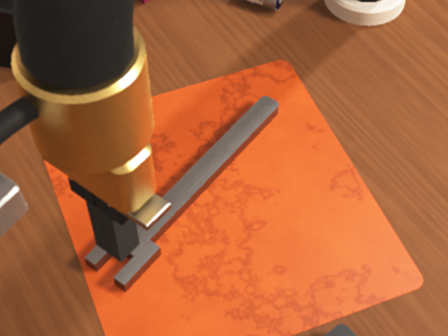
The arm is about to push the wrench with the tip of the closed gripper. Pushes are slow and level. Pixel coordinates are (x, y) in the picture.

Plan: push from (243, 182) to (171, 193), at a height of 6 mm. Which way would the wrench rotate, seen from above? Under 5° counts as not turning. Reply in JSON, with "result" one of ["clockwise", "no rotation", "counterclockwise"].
{"result": "no rotation"}
